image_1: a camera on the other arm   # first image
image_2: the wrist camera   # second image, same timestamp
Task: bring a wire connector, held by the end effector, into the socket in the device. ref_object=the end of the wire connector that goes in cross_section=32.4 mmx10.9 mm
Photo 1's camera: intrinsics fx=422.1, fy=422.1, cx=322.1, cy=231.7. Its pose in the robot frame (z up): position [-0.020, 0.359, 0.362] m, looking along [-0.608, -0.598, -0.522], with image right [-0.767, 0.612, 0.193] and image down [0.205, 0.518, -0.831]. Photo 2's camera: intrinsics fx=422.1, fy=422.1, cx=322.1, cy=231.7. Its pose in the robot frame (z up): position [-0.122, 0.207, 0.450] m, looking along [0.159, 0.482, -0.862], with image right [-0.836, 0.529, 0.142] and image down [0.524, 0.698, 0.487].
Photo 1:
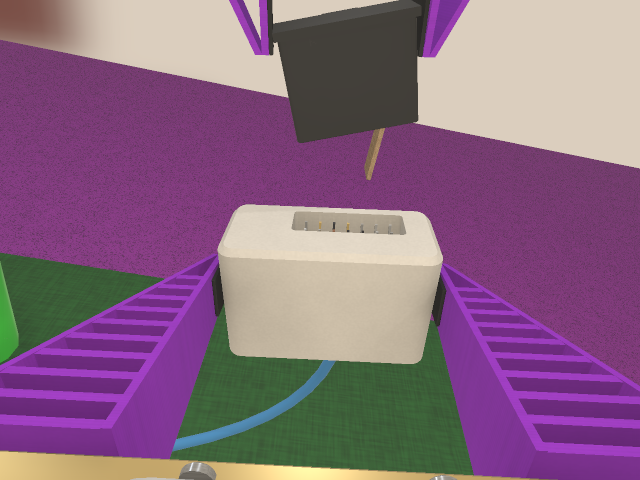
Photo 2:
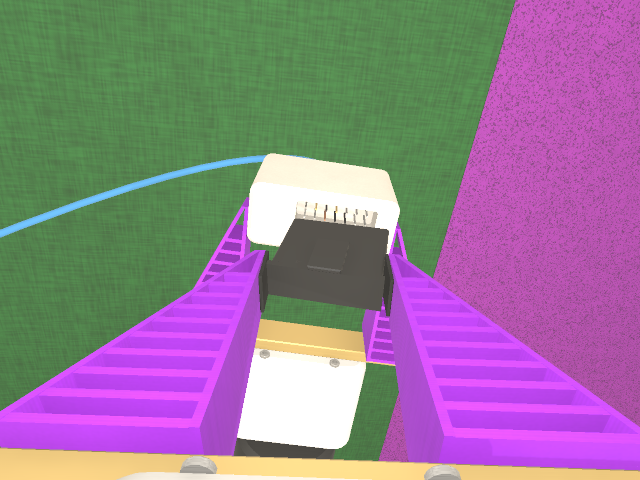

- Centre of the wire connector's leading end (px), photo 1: (355, 125)
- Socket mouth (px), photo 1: (348, 222)
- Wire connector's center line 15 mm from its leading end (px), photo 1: (349, 69)
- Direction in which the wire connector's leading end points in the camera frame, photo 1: [0.15, 0.79, 0.60]
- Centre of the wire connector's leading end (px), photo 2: (340, 236)
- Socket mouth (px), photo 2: (335, 218)
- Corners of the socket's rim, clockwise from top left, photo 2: (297, 200), (378, 212), (372, 236), (293, 225)
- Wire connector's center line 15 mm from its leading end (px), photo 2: (331, 262)
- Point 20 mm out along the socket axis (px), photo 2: (335, 243)
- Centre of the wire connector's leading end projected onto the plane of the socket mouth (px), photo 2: (339, 204)
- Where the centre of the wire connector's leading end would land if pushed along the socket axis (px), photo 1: (349, 211)

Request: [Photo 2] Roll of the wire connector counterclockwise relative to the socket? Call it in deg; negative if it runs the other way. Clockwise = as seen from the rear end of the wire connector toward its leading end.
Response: 7

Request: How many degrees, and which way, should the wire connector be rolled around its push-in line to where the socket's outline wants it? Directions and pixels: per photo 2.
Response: 7° clockwise.

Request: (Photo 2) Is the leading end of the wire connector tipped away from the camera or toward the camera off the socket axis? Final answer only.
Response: Toward

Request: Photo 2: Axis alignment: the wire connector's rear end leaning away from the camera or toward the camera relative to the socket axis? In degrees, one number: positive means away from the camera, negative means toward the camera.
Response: 4

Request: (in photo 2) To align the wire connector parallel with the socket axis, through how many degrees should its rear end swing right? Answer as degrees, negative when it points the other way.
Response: 11

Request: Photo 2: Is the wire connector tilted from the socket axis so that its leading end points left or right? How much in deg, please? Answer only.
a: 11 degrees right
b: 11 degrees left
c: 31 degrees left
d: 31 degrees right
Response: a

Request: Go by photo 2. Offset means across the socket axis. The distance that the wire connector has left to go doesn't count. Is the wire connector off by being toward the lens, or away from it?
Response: Toward the lens, 6.4 mm.
